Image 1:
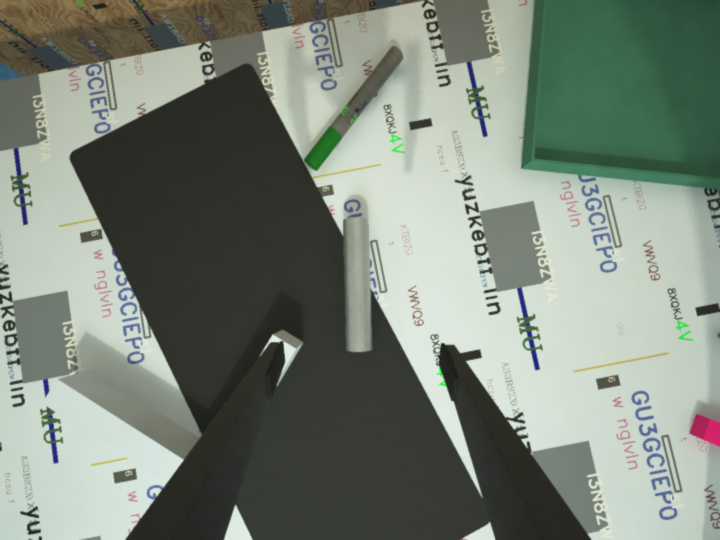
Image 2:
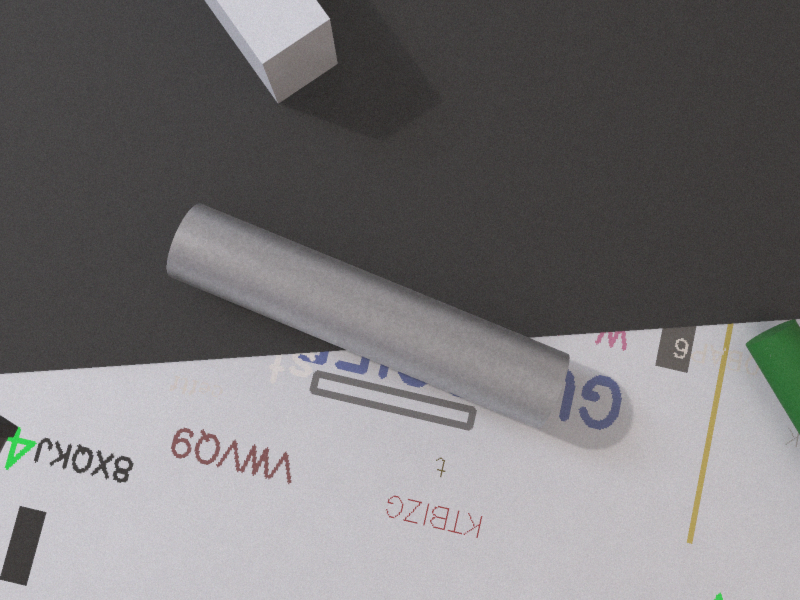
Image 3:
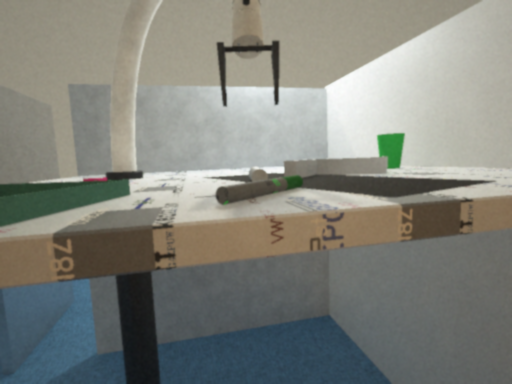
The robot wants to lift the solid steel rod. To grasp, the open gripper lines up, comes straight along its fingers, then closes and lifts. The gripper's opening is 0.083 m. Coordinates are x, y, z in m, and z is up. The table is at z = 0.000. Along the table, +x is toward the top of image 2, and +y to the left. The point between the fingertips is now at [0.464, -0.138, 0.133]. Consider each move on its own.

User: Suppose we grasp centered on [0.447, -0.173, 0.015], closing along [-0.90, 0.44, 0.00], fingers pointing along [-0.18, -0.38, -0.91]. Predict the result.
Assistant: It's held firmly, and lifts cleanly.

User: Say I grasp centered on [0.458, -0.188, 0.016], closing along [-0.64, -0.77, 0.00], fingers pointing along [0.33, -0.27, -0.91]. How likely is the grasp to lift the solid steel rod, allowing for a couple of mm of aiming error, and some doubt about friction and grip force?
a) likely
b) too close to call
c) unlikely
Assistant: c

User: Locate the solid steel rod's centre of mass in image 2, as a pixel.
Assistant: [367, 315]
